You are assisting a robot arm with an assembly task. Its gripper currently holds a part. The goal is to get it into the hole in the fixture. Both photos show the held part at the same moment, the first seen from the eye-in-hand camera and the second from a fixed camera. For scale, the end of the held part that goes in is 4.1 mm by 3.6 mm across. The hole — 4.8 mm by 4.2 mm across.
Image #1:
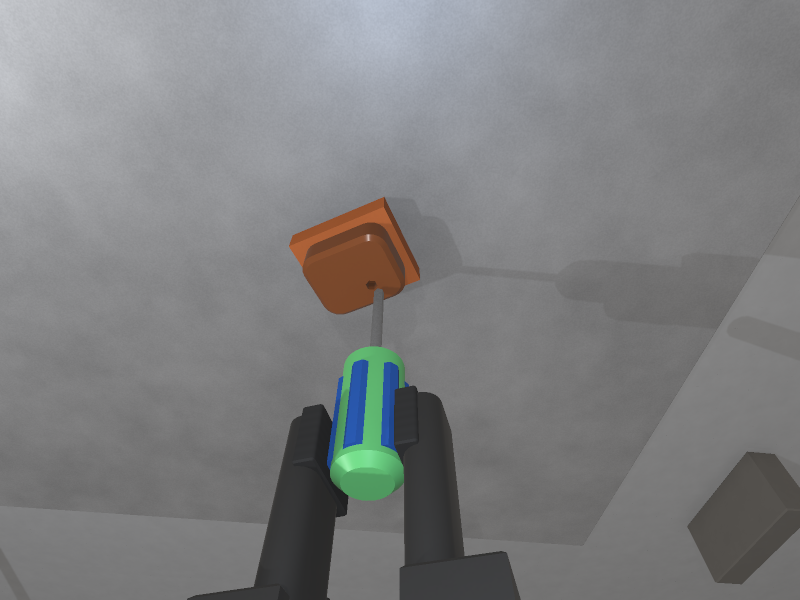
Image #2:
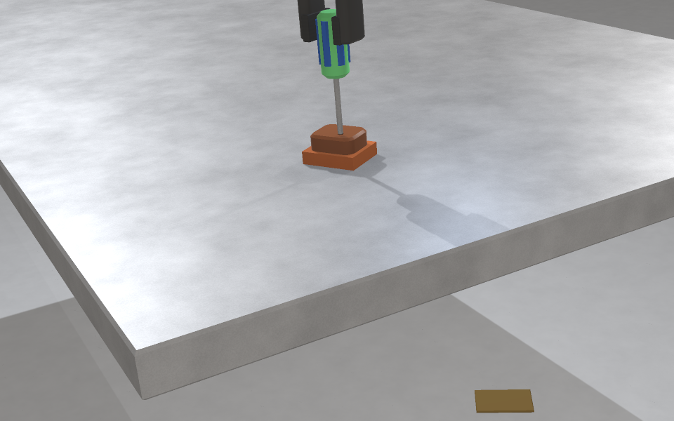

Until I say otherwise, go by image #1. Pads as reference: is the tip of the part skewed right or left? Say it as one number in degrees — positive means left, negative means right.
0

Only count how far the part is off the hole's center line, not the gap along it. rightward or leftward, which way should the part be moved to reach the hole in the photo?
leftward

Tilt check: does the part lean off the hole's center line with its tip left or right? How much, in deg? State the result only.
0°

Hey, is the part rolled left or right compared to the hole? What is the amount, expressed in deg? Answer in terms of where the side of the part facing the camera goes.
Unclear from this view: somewhere between 10° left and 18° right. I'd look again from closer, or from another side.

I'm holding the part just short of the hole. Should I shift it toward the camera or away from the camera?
I should shift it toward the camera.

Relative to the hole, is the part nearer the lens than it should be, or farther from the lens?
Farther
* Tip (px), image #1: (379, 292)
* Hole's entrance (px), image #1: (371, 285)
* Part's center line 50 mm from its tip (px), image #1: (373, 377)
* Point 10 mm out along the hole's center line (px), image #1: (370, 299)
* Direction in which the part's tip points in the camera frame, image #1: [0.00, -0.57, 0.82]
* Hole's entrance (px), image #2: (340, 133)
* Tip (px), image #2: (340, 133)
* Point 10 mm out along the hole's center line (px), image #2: (339, 121)
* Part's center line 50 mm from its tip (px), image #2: (335, 67)
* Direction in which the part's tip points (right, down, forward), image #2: [0.08, 0.92, 0.39]
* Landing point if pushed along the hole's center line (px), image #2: (340, 135)
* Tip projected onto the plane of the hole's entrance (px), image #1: (379, 289)

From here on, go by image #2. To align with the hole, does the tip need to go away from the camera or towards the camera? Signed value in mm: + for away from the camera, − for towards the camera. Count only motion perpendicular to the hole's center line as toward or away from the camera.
4
